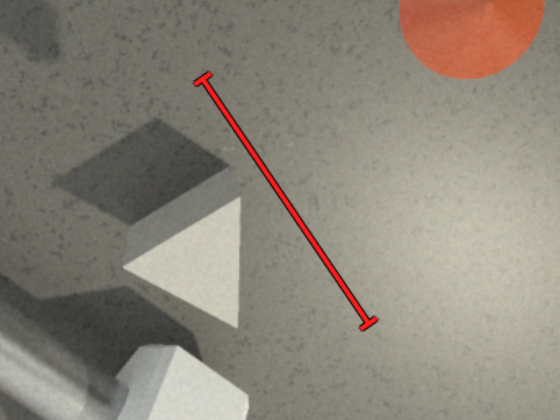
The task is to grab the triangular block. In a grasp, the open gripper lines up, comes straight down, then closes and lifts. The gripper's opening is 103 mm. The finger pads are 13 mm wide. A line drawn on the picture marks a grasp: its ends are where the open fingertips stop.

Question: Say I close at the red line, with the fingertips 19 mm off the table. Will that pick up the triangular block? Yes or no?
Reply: No
